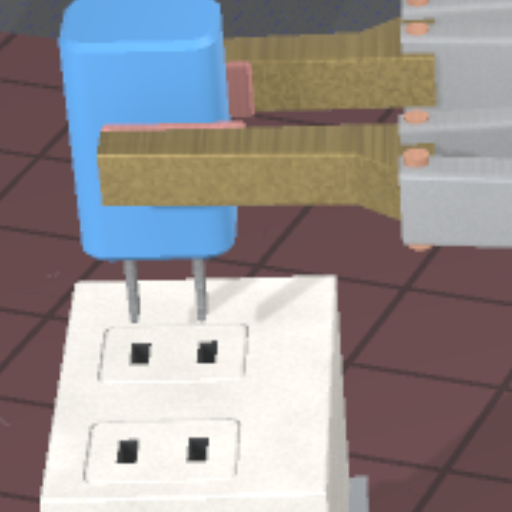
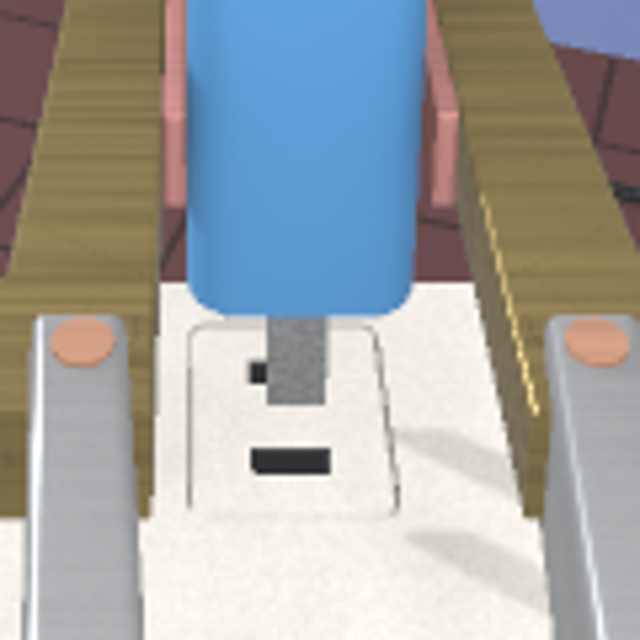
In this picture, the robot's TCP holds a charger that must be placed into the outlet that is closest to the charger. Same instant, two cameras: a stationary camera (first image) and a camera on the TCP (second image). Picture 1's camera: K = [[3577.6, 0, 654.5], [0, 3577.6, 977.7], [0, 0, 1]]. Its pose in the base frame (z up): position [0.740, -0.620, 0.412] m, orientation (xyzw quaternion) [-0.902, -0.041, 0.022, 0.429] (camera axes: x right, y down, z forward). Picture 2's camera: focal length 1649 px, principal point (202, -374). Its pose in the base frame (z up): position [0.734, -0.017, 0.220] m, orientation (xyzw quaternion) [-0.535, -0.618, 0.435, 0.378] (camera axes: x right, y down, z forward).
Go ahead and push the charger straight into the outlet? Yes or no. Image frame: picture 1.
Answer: Yes. It's lined up and straight, so guide it straight in.
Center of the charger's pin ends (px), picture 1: (169, 314)
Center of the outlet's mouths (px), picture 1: (173, 353)
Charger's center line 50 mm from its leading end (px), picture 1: (144, 66)
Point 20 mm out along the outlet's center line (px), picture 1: (164, 258)
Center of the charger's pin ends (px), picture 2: (292, 356)
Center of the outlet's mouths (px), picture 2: (288, 414)
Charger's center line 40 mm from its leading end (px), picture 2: (299, 42)
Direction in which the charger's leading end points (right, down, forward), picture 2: [0.00, 0.94, 0.34]
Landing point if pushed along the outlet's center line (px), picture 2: (290, 413)
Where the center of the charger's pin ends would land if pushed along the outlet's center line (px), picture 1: (173, 352)

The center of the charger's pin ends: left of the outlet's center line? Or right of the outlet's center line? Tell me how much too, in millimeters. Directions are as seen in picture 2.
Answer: Right, 0.3 mm
